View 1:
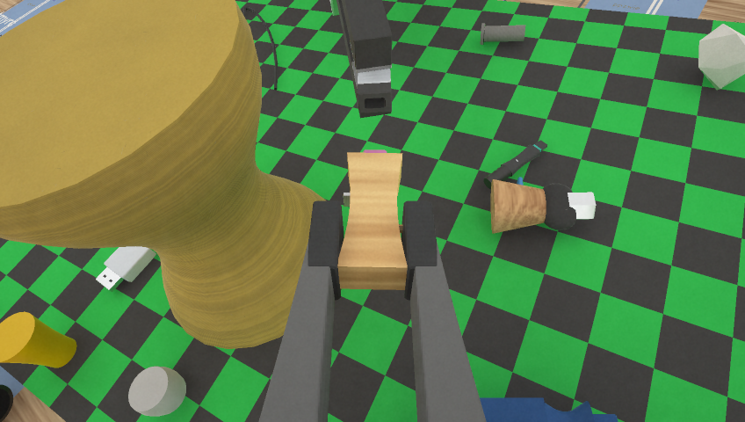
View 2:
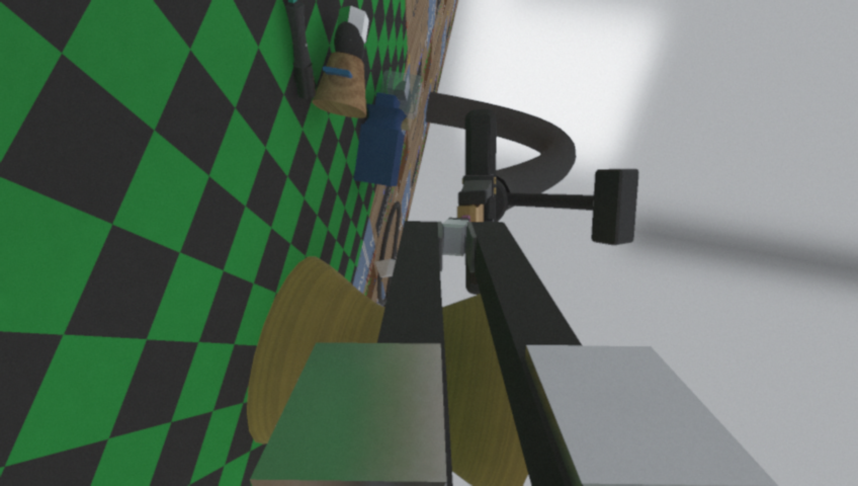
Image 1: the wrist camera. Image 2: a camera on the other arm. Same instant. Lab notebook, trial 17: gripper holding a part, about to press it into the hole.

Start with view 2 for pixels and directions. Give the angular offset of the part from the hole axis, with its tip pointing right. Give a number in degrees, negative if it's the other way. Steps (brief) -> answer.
Tip at (464, 223)
50 mm back along its center line: (474, 215)
If it were straight, that would be at (472, 213)
The difference has a component of 3.0 px right
At about 1.48 px/mm, that's 3.0 / 1.48 = 2.0 mm
Its rear end leans asin(2.0 / 50) = 2° that way, so its tip points left
Answer: -2
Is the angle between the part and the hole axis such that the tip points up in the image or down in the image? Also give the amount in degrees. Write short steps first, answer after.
Tip at (464, 223)
50 mm back along its center line: (474, 215)
If it were straight, that would be at (472, 213)
The difference has a component of 1.5 px down in the image
At about 1.47 px/mm, that's 1.5 / 1.47 = 1.0 mm
Its rear end leans asin(1.0 / 50) = 1° that way, so its tip points up in the image
Answer: Up, 1°
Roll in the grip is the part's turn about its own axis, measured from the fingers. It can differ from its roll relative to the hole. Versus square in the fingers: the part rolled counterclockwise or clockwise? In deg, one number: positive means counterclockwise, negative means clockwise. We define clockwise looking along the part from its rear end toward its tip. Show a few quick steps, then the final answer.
Across its tip, its midline runs from (464, 230) to (464, 216)
Square in the fingers, that would run from (464, 230) to (464, 216)
So it's rolled about 0°
Answer: 0
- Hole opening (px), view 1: (374, 103)
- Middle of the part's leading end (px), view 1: (375, 154)
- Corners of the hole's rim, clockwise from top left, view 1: (363, 98), (385, 97), (385, 107), (364, 108)
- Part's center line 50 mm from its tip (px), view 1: (371, 276)
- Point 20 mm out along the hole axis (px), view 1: (375, 136)
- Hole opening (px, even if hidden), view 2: (458, 231)
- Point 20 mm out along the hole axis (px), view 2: (463, 225)
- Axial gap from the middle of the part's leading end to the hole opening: 30.0 mm
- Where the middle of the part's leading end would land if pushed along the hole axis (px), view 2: (458, 231)
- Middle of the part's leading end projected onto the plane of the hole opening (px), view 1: (374, 103)
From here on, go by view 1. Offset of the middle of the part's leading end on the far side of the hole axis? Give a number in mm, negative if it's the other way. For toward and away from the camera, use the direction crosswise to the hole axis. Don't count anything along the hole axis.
0.0
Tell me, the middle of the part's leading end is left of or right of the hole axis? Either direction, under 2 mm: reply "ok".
ok
